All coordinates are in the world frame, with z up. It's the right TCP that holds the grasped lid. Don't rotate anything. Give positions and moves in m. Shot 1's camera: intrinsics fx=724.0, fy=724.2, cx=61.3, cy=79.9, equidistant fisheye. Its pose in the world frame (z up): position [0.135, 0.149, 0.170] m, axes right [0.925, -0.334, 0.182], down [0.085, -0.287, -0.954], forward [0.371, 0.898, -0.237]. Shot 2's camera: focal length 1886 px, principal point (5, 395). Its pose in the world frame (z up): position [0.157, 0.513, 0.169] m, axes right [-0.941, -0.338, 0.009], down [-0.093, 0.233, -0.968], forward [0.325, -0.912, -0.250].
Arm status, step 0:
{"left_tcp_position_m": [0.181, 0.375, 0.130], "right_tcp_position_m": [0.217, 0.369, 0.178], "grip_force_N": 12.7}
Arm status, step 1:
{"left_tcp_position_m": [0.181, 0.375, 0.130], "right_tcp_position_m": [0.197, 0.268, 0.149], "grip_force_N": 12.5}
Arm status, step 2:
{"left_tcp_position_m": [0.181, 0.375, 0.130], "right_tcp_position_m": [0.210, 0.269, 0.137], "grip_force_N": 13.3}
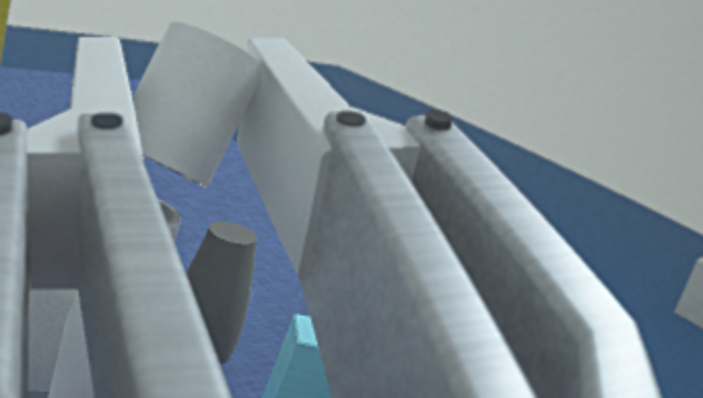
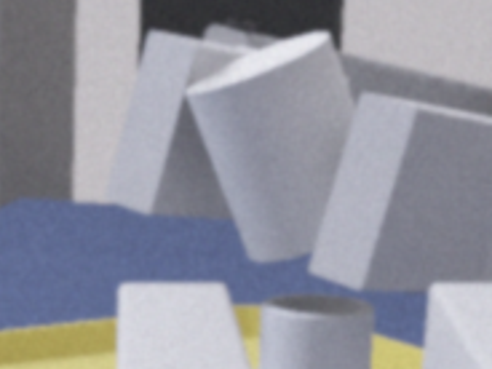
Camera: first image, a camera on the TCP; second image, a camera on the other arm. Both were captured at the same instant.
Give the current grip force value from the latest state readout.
13.3 N

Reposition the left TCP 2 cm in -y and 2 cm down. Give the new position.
[0.181, 0.355, 0.110]
